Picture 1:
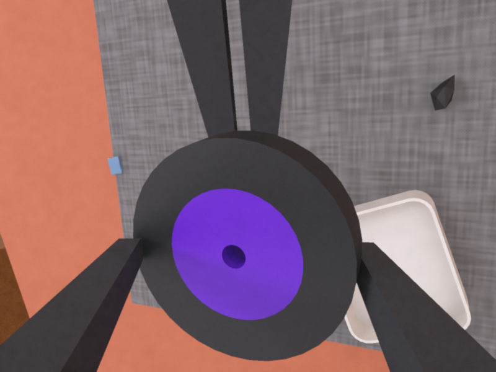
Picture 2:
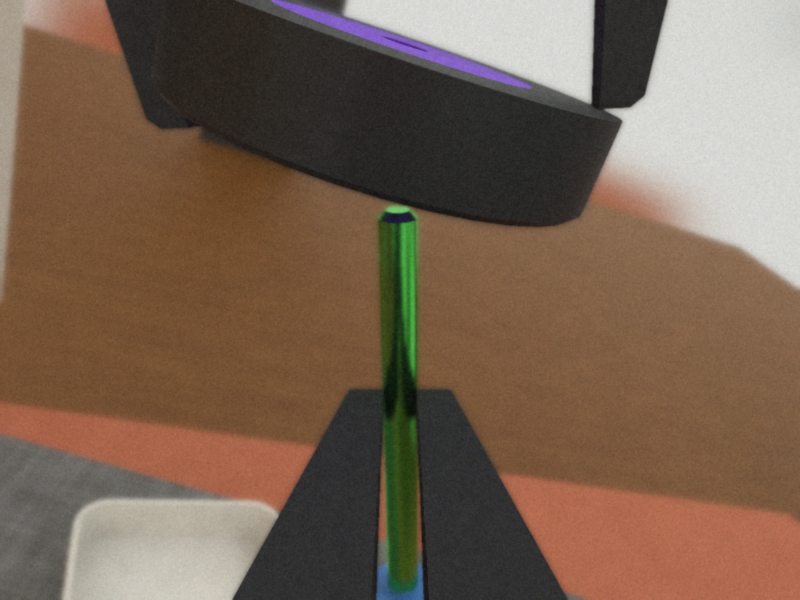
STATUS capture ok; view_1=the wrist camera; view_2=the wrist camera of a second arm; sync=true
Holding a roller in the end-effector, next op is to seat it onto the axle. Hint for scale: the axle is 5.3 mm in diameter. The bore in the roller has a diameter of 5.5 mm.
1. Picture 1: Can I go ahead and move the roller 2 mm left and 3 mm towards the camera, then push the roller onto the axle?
Not yet. That move goes the wrong way. Swing the roller's back end 18 deg right and 3 deg towards the camera, pivoting on its leading end. Shift the roller 2 mm left and 3 mm away from the camera. Then push it straight on.
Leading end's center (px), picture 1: (251, 236)
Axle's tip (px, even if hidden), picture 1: (245, 234)
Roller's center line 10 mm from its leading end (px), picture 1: (235, 254)
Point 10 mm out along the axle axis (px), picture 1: (243, 250)
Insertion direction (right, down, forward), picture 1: [0.05, -0.27, 0.96]
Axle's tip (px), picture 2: (397, 209)
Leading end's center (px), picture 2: (376, 140)
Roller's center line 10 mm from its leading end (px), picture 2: (401, 54)
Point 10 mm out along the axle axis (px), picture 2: (396, 130)
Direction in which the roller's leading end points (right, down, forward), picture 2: [-0.30, 0.87, 0.39]
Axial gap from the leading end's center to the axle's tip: 9 mm
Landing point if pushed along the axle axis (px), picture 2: (378, 216)
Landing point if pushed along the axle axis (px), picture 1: (253, 222)
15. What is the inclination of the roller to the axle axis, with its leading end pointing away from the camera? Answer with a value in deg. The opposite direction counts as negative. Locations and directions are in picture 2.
1
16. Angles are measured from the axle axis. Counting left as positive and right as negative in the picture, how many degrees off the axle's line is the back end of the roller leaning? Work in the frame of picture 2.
-18°
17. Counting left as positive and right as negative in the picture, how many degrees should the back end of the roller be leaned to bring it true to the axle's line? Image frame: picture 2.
18°
